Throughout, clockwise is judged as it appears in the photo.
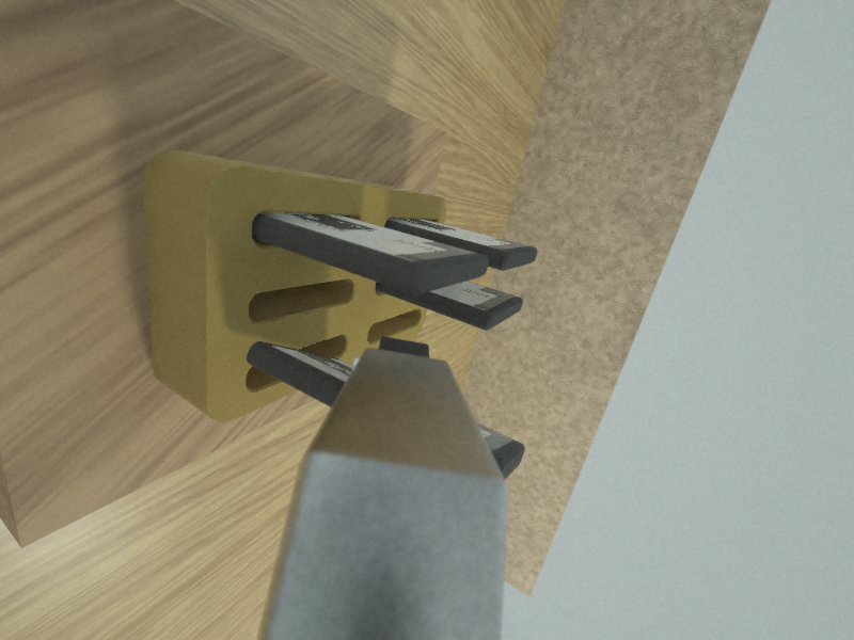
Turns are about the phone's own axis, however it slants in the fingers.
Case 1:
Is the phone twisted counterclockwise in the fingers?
No
